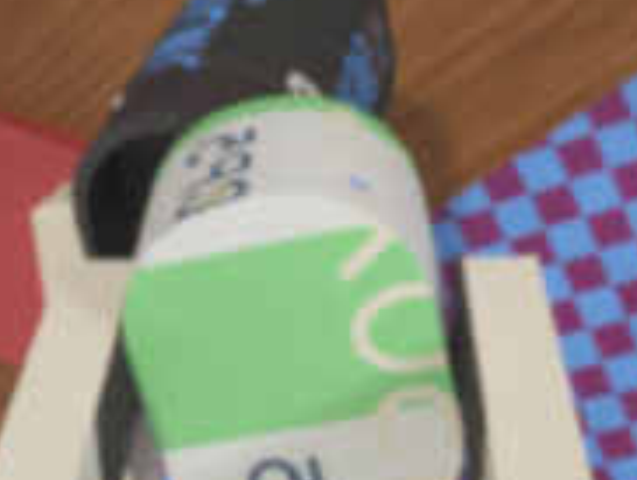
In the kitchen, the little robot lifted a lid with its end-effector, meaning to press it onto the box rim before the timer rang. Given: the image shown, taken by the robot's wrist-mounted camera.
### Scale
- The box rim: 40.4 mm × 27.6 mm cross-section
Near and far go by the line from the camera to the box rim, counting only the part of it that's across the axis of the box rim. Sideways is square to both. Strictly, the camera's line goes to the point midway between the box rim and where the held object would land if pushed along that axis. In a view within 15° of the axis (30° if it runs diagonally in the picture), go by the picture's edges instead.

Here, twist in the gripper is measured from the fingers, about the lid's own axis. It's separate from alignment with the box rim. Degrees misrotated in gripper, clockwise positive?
-12°

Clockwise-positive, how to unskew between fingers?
+12°

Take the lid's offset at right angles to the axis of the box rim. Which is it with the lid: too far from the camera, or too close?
Too close to the camera, 7 mm.

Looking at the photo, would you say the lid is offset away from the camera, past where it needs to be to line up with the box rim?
No

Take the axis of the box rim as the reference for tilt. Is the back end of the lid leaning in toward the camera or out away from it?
toward

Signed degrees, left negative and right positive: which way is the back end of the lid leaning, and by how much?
+7°

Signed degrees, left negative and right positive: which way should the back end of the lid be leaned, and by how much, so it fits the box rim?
-7°

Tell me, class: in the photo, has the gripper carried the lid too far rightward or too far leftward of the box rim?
It has carried it too far rightward.

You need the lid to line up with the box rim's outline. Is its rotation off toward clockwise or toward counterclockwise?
It's off toward counterclockwise.

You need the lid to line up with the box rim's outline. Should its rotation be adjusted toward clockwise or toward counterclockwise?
It should be adjusted toward clockwise.
